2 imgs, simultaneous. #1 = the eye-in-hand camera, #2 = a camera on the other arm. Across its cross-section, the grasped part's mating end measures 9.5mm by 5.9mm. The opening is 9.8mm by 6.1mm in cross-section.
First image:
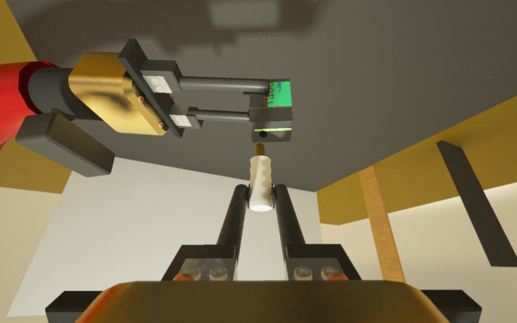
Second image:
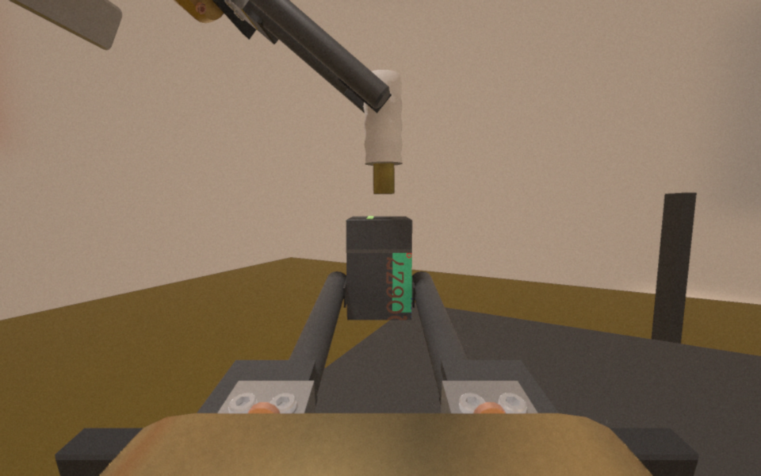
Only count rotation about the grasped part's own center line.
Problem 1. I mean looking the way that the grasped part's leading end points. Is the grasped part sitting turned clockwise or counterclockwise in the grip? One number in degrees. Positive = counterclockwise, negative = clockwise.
15
